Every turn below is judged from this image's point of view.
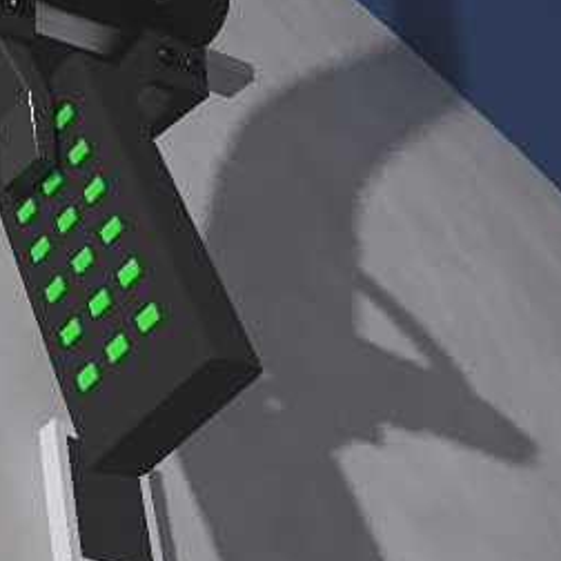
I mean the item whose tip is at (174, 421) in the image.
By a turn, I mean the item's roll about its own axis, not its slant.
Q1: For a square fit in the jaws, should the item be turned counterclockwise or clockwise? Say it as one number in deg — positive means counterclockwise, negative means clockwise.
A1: 8

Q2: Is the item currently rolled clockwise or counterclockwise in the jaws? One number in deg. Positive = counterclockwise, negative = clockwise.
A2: -8

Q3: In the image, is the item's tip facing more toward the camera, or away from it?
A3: toward
